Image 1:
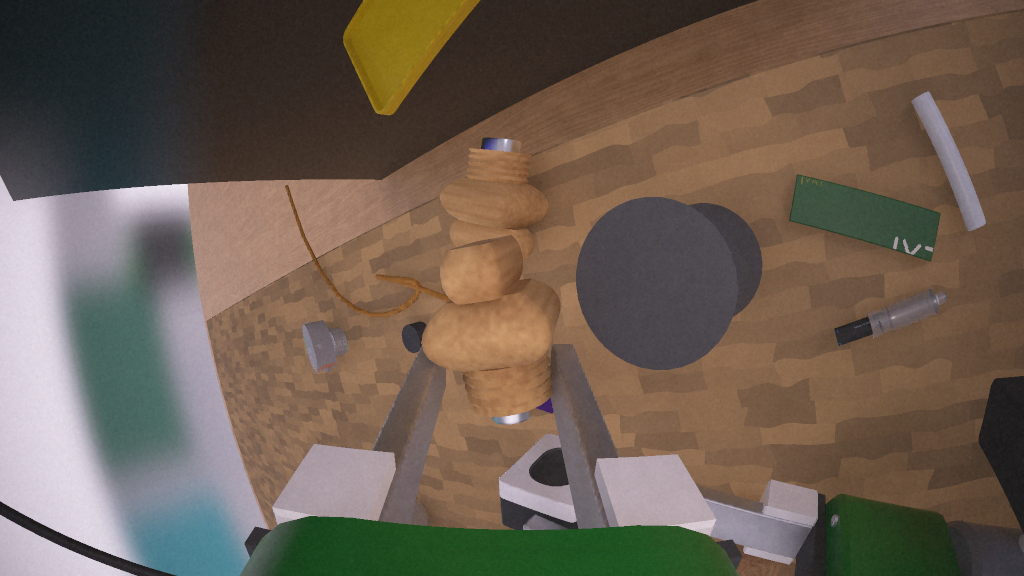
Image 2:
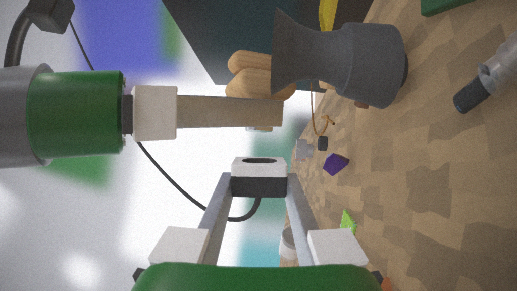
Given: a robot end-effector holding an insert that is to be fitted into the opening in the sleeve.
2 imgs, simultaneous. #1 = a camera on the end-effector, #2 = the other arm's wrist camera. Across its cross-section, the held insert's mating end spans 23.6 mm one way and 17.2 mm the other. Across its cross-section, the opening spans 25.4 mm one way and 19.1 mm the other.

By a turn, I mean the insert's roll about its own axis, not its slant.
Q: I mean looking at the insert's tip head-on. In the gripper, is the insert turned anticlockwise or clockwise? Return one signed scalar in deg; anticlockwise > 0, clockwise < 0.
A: 11
